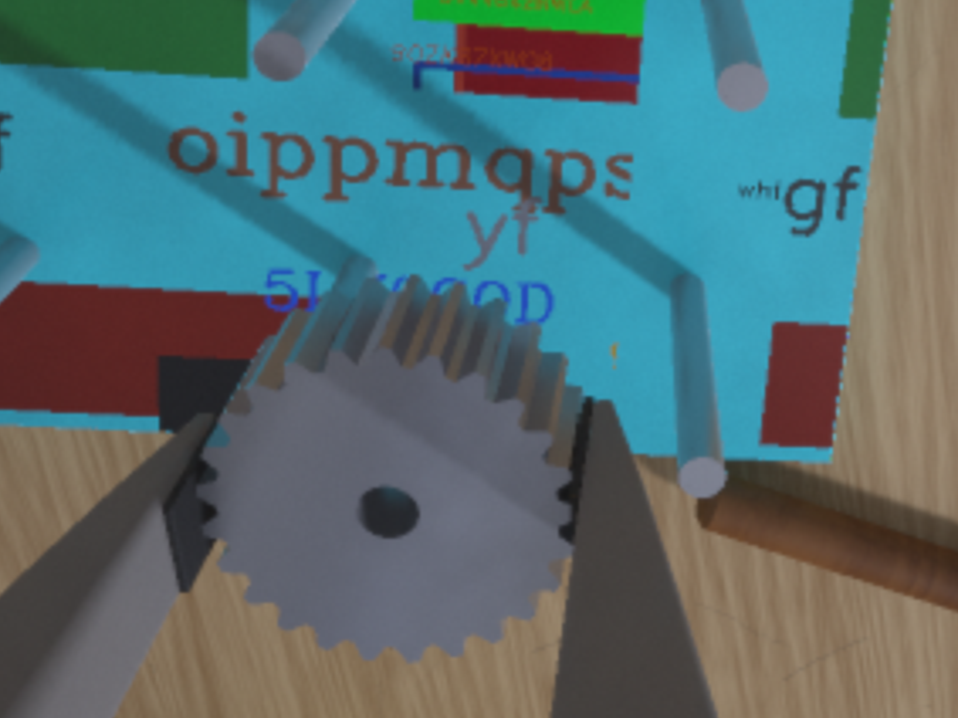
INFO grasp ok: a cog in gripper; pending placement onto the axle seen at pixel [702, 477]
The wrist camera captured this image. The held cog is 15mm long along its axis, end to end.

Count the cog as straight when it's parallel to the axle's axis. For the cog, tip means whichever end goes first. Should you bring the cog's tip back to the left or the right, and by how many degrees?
The left, 3.2°
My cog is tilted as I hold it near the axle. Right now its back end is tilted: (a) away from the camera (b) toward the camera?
a
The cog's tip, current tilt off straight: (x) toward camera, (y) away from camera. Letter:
x
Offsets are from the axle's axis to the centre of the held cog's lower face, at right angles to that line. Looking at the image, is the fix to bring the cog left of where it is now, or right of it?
The fix is to bring it right.
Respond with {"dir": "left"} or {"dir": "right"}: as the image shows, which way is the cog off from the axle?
{"dir": "left"}
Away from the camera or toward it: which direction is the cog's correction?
Away from the camera.
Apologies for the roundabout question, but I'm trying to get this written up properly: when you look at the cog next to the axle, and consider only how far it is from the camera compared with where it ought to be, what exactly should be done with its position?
Move it farther from the camera
